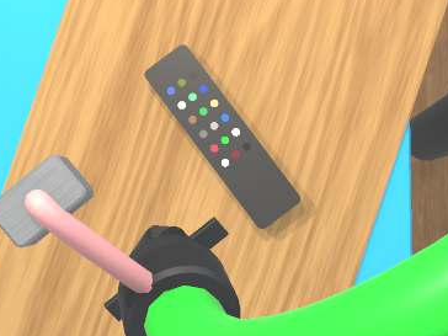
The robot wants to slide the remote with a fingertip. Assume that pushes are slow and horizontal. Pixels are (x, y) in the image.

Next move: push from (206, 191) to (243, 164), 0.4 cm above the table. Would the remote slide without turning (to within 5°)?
No.
